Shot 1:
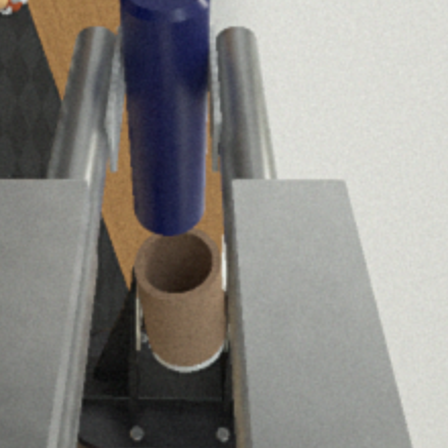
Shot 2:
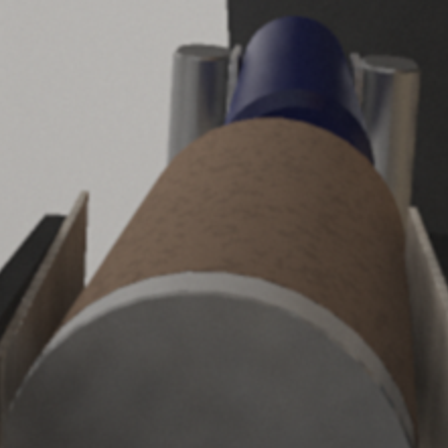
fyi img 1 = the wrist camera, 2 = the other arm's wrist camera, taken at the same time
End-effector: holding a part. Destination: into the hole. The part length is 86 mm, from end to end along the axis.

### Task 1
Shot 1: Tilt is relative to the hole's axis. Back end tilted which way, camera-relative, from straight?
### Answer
Toward the camera.
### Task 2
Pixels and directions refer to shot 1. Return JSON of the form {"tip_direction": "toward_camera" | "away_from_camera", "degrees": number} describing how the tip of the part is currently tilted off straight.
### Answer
{"tip_direction": "away_from_camera", "degrees": 3}
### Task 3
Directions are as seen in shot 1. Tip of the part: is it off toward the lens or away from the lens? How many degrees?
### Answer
Away from the lens, 3°
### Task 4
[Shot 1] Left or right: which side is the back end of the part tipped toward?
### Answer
Right
